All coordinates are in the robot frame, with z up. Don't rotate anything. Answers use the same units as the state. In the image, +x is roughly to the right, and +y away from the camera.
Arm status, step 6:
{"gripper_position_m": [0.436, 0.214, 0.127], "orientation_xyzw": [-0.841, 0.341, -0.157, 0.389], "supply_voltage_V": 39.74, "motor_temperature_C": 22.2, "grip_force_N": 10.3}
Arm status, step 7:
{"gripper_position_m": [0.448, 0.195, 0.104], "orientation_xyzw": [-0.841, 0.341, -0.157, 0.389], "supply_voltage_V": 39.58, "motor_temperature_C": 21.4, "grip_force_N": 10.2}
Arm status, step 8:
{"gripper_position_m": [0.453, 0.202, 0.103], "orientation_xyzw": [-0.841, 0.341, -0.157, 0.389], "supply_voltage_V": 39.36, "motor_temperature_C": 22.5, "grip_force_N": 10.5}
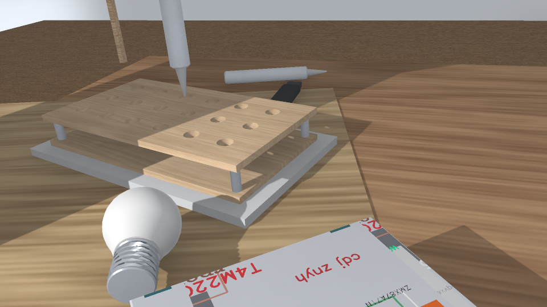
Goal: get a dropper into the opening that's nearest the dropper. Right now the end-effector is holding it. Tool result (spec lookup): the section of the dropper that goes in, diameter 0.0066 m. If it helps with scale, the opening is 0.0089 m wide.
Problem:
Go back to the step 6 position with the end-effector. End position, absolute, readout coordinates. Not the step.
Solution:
[0.436, 0.214, 0.127]
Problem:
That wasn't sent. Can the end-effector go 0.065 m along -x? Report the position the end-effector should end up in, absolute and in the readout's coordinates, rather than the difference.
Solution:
[0.388, 0.202, 0.103]
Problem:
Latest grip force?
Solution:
10.5 N
